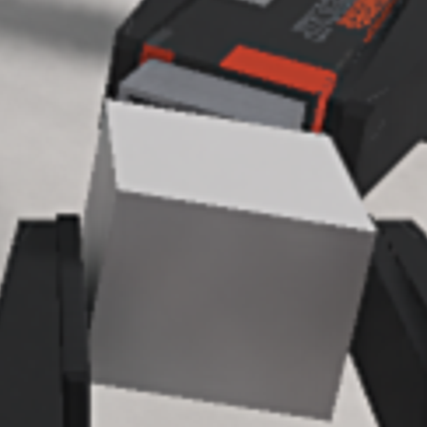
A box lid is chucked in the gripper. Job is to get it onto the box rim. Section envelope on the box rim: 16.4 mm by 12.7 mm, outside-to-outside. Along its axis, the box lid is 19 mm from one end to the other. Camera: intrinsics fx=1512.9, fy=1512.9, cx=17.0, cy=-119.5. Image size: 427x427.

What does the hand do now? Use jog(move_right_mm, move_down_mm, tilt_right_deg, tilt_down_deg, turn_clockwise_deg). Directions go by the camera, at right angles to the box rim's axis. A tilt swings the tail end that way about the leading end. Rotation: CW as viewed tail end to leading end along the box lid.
jog(-3.9, 0.7, -23, -3, -1)
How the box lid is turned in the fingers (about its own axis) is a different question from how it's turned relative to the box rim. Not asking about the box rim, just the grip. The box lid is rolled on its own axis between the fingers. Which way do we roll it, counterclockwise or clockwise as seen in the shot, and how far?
Counterclockwise, 9.6°
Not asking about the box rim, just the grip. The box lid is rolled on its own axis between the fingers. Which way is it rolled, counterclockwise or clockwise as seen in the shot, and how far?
Clockwise, 9.6°
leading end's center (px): (199, 201)
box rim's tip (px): (188, 169)
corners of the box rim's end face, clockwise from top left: (119, 84), (283, 132), (257, 255), (98, 203)
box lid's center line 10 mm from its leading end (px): (212, 252)
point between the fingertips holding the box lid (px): (211, 275)
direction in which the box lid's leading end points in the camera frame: [0.01, -0.21, 0.98]
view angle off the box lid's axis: 24.9°
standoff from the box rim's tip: 9.3 mm
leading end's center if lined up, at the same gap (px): (157, 202)
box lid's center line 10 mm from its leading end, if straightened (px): (164, 243)
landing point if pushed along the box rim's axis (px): (227, 167)
